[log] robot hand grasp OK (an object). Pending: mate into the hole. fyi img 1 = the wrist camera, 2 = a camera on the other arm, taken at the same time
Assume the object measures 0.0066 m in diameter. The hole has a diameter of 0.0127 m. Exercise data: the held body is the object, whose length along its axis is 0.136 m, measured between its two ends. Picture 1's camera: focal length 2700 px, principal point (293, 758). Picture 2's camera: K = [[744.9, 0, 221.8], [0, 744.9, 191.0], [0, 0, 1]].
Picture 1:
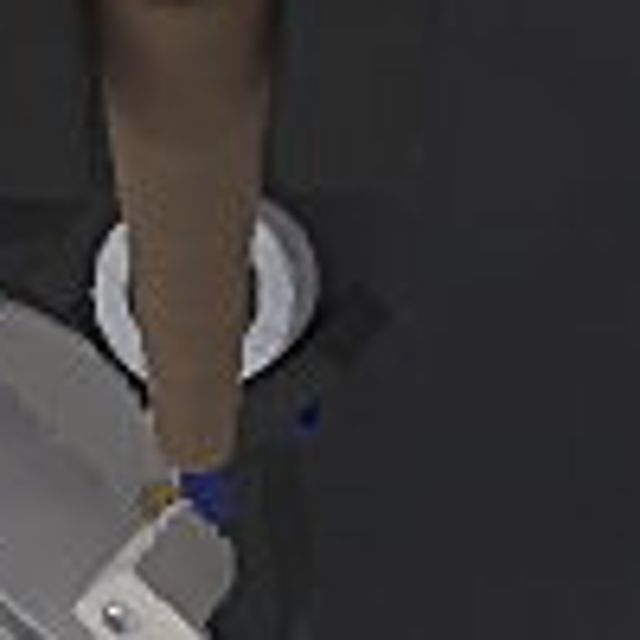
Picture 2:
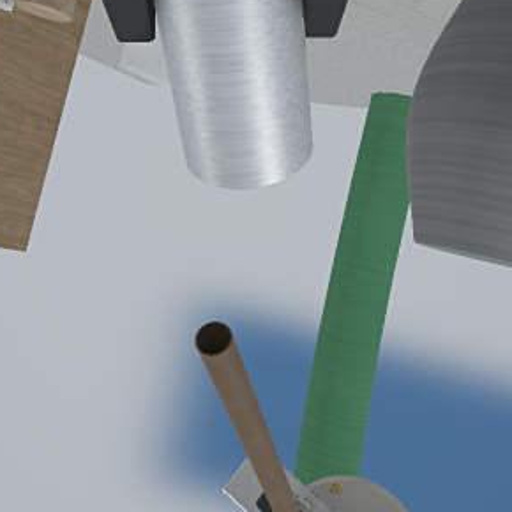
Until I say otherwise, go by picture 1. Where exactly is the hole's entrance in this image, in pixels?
(192, 292)

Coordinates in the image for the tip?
(195, 433)

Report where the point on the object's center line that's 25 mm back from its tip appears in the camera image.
(194, 391)

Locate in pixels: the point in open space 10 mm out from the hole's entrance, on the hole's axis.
(180, 295)

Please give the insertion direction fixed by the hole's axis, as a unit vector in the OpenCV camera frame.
[0.08, -0.20, 0.98]

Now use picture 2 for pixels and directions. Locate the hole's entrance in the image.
(249, 152)

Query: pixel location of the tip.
(213, 338)

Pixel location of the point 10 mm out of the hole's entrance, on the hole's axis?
(256, 204)

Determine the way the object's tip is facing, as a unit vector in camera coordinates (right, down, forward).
[-0.19, -0.62, -0.76]

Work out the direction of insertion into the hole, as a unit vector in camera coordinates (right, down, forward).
[-0.13, -0.79, -0.60]

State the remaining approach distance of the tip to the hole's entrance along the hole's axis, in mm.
34.4 mm

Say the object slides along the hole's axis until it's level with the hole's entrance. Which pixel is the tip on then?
(179, 178)

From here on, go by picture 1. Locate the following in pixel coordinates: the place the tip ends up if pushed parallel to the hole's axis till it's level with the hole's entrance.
(236, 403)

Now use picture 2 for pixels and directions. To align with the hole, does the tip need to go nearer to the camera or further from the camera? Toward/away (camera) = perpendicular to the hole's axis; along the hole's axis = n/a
Further

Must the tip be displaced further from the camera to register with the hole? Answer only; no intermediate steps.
Yes

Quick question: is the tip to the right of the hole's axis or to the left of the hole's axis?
Left

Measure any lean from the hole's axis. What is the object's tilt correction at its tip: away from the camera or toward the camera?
The tip needs 12° away from the camera.

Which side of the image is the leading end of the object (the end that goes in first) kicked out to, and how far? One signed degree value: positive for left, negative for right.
5°
